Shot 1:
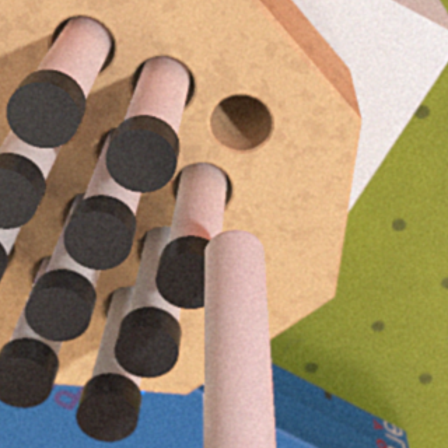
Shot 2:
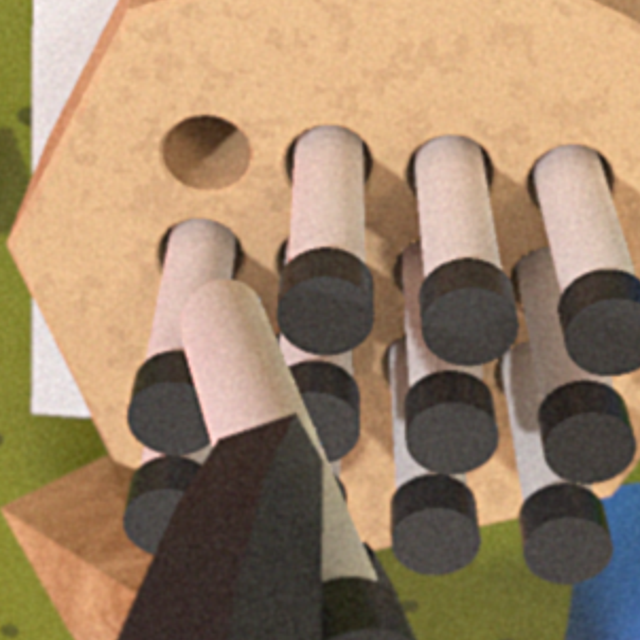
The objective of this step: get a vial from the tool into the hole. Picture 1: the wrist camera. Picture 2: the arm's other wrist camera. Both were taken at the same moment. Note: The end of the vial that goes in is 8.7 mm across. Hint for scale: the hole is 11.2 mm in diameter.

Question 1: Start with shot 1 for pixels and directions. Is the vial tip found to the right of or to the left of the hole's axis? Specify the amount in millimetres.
0 mm
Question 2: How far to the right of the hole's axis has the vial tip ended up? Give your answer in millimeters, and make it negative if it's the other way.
0
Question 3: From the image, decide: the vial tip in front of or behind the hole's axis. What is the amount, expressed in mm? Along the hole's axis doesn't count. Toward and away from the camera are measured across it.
behind, 5 mm
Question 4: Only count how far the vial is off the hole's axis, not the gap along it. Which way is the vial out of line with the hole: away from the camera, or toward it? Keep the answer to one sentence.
It is out of line away from the camera.
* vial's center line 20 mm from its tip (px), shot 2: (259, 427)
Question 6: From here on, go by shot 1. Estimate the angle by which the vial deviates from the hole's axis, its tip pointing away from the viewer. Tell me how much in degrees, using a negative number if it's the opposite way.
-18
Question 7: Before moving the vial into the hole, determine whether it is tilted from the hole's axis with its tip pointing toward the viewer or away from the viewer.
toward
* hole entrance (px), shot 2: (206, 155)
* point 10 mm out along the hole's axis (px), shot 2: (198, 202)
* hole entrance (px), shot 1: (240, 123)
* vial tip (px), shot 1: (234, 247)
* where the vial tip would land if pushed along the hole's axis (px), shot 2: (242, 142)
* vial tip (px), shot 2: (219, 314)
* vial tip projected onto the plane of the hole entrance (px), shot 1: (240, 148)
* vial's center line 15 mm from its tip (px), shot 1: (236, 335)
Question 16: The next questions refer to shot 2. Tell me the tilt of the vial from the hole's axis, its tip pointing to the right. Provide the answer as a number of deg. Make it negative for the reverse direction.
-14
